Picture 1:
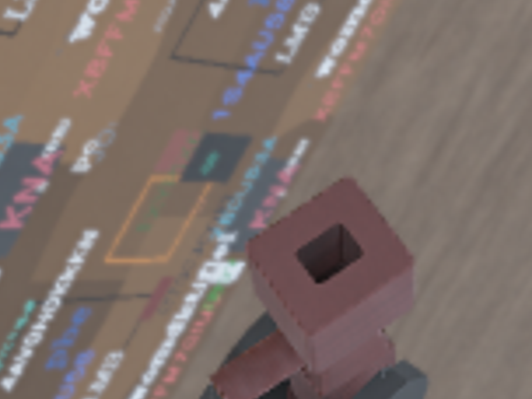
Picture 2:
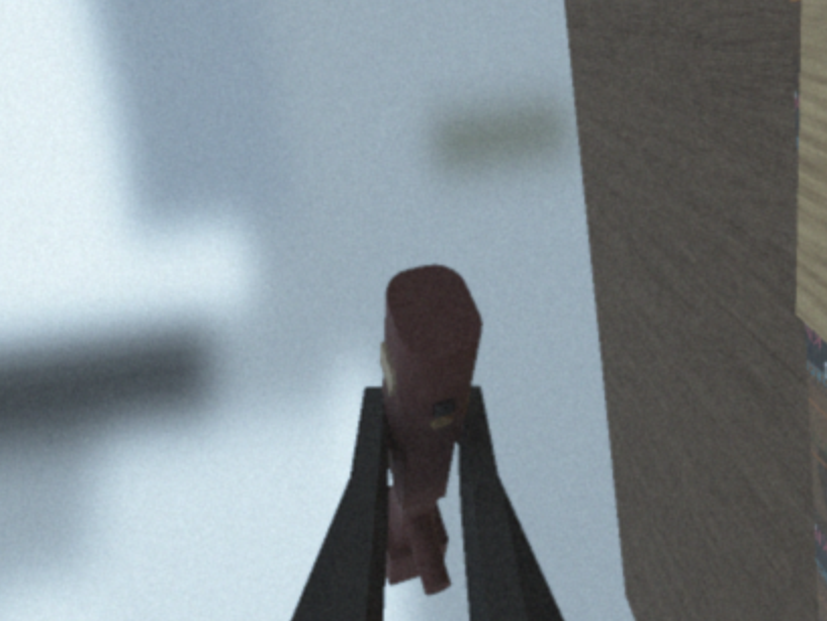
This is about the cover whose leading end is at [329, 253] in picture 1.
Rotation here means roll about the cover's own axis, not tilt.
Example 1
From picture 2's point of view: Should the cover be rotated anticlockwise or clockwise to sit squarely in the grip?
clockwise

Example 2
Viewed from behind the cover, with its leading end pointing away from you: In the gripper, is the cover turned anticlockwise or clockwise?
anticlockwise

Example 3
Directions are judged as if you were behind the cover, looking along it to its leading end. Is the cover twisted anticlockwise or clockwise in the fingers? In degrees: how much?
17.0° anticlockwise
